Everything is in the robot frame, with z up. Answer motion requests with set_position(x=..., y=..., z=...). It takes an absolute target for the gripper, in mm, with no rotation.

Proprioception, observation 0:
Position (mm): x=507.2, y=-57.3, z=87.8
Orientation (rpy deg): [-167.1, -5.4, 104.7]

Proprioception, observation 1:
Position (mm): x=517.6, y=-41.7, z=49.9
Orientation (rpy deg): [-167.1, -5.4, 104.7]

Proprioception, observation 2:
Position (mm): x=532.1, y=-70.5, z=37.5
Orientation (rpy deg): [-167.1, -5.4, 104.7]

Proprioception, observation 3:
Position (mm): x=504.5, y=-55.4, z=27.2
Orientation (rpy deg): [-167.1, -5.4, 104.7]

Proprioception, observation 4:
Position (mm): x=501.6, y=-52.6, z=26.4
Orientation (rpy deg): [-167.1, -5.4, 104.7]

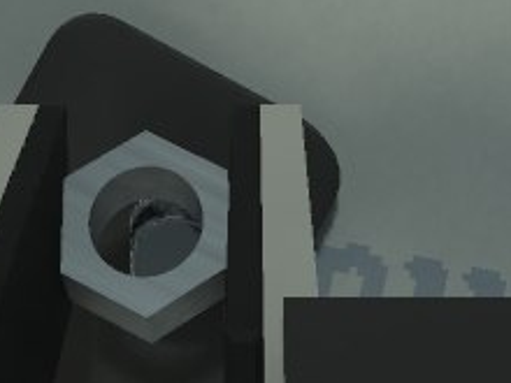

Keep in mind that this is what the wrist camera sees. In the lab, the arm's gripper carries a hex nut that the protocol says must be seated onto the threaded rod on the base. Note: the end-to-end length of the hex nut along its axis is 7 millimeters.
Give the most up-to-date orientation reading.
[-167.1, -5.4, 104.7]
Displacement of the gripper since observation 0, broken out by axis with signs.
x=-5.6, y=4.7, z=-61.4
